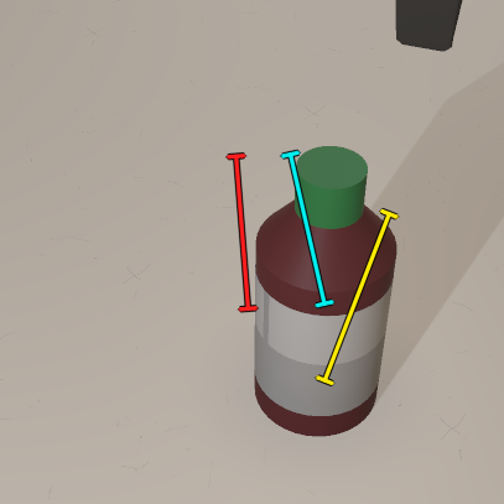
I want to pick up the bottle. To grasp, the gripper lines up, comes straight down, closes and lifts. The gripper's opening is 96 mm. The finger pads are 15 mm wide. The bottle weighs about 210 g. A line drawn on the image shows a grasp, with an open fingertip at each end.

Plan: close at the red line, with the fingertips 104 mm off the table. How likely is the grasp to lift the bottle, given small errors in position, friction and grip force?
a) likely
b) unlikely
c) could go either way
b
